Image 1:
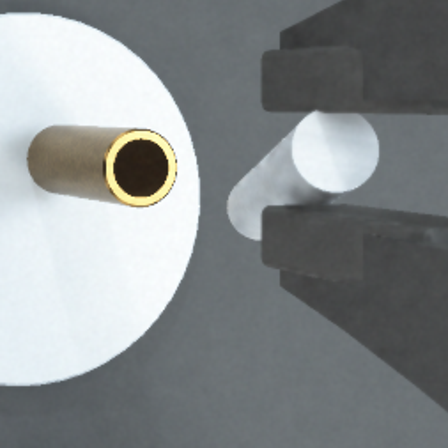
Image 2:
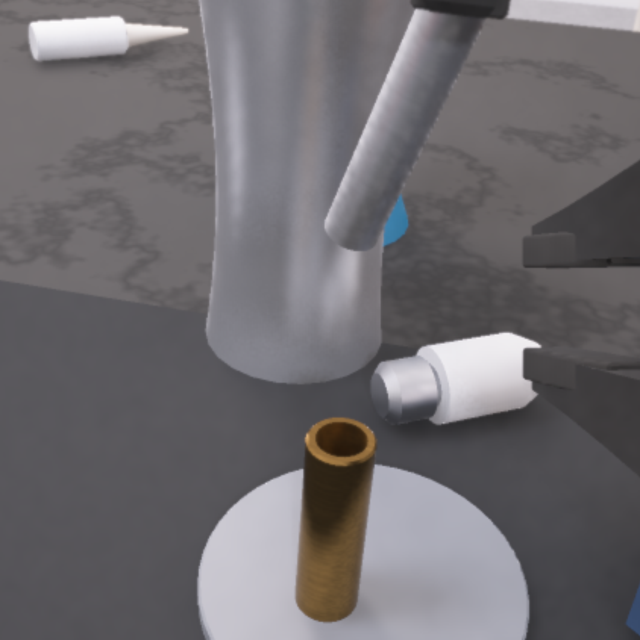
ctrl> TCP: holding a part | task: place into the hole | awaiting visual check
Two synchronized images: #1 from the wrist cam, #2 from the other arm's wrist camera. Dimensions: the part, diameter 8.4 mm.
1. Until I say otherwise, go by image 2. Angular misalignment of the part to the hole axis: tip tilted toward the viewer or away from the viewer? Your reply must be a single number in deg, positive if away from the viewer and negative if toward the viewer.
12

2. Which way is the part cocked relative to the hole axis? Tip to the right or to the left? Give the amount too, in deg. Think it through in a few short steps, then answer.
Tip at (351, 231)
30 mm back along its center line: (428, 64)
If it were straight, that would be at (369, 32)
The difference has a component of 60.7 px to the right
At about 7.66 px/mm, that's 60.7 / 7.66 = 7.9 mm
Its back end leans asin(7.9 / 30) = 15° that way, so its tip points to the left
Final answer: Left, 15 degrees

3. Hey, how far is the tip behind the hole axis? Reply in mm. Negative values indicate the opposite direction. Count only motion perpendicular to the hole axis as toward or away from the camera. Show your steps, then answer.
Image 2: tip at (351, 231), hole at (341, 439)
Image 1: tip at (259, 207), hole at (141, 168)
Let g be the gap along the axis, d the offset away from image 2's camera, and s the offset to the right in image 2
s ≈ -1.6 mm
In image 2 it looks 30.7 mm out along the axis: 0.76 g + 0.65 d = 30.7
In image 1 it looks 3.4 mm across the axis (down is positive): 0.97 d + 0.25 s = 3.4
Solving: g = 37.0 mm, d = 3.9 mm
Final answer: 3.9

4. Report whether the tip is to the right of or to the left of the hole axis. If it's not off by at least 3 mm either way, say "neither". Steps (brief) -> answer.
Tip at (351, 231), hole at (341, 439)
Gap along the axis ≈ 37.1 mm
Pushed straight in, it lands at (333, 423)
Its miss has a component of 9.4 px to the left
Scale that way ≈ 5.9 px/mm
Offset = 9.4 / 5.9 = 1.6 mm
Final answer: neither

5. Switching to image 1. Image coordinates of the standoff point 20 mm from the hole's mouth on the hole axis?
(192, 173)

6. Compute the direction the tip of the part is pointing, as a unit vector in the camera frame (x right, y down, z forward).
[0.06, 0.17, 0.98]

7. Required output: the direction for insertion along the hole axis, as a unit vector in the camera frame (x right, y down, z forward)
[-0.23, 0.00, 0.97]

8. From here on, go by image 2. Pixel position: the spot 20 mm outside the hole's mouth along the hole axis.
(351, 341)

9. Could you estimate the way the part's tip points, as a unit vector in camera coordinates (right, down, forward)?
[-0.32, 0.68, 0.66]

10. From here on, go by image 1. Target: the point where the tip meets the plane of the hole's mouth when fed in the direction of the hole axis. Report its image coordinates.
(154, 192)
